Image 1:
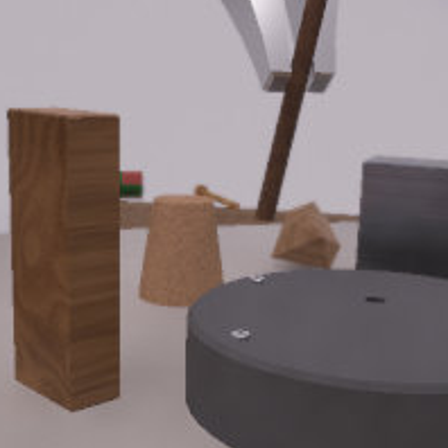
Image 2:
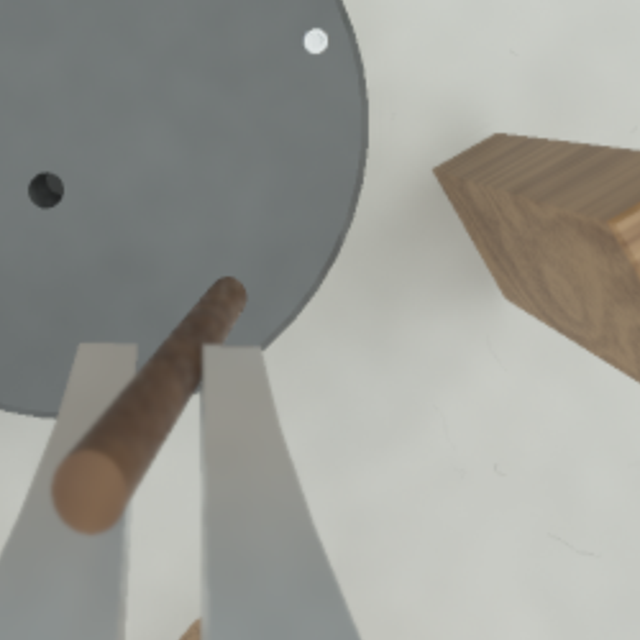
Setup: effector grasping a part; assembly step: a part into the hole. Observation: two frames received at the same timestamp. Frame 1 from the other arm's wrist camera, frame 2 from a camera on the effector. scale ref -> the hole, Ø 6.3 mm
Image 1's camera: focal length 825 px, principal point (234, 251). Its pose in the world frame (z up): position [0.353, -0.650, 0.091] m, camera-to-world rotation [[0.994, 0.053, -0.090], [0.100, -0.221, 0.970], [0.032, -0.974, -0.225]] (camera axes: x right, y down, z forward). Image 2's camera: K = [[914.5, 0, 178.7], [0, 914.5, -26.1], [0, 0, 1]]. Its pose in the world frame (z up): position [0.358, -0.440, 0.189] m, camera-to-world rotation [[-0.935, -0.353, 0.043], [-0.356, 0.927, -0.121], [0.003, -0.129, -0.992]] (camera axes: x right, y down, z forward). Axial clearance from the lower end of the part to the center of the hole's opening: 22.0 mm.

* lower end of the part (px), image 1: (263, 219)
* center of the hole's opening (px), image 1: (375, 300)
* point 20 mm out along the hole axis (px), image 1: (380, 233)
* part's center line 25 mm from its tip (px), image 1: (284, 135)
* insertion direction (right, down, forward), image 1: [-0.03, 0.97, 0.23]
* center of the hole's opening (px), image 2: (46, 190)
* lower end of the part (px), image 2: (228, 296)
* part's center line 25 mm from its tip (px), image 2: (199, 336)
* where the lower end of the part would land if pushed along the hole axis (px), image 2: (220, 268)
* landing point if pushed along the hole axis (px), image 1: (261, 292)
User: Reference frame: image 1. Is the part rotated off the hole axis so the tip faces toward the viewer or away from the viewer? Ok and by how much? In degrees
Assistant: 3.2° toward
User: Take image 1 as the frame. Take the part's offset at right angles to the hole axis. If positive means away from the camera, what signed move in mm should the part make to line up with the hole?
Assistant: -1 mm
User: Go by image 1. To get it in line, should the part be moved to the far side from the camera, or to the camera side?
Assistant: To the camera side, 1 mm.
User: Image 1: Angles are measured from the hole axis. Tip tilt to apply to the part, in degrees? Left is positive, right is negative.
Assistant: -10.9°
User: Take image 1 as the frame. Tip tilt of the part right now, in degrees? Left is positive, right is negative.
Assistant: +10.9°
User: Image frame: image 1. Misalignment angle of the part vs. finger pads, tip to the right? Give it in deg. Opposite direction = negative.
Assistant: -11.3
